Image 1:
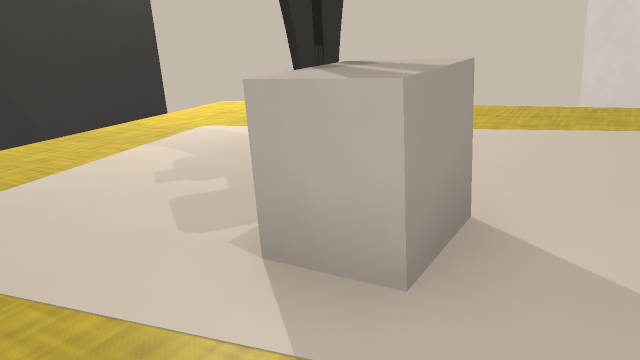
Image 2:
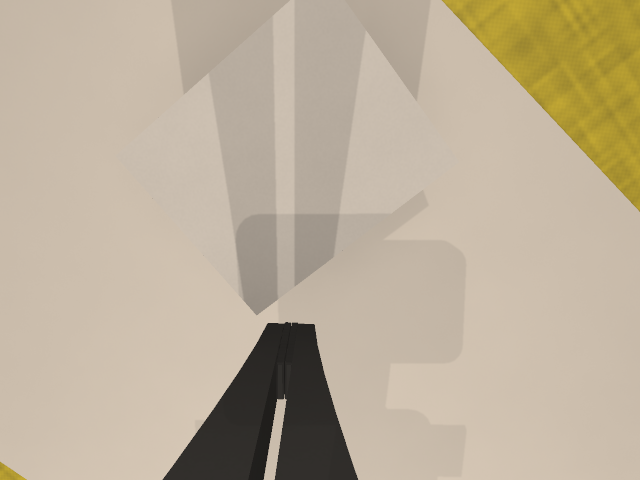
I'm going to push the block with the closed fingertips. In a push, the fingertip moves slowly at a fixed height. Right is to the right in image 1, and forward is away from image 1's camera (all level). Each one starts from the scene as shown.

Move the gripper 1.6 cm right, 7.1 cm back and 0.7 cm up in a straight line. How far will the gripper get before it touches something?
About 1.2 cm

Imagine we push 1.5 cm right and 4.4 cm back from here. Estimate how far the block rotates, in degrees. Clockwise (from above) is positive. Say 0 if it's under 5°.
10

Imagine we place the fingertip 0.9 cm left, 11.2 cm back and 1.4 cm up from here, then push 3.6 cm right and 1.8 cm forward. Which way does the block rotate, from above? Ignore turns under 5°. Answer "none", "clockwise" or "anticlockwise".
anticlockwise

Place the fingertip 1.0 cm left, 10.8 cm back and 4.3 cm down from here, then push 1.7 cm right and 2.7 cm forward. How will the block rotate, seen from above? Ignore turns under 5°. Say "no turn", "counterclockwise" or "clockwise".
no turn

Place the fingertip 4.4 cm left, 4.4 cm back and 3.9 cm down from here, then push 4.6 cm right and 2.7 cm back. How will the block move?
It slides, and turns counterclockwise by about 25° (seen from above).

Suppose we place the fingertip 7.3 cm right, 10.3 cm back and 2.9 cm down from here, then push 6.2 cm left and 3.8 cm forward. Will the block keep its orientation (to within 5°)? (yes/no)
no

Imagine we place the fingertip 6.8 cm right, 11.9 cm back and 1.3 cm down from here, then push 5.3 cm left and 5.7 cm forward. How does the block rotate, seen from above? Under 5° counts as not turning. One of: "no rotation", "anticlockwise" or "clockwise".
clockwise

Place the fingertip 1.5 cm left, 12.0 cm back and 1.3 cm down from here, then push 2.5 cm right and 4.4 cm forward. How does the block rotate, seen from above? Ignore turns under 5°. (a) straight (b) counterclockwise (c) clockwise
a

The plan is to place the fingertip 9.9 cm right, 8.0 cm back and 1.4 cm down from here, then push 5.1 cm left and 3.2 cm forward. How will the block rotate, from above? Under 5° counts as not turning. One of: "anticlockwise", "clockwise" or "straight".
anticlockwise

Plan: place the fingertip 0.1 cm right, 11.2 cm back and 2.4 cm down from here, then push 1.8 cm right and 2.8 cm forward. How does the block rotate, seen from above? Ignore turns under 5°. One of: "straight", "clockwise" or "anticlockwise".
anticlockwise

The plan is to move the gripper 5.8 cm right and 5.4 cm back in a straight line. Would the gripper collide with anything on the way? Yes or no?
Yes

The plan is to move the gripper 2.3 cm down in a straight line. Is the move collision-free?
Yes
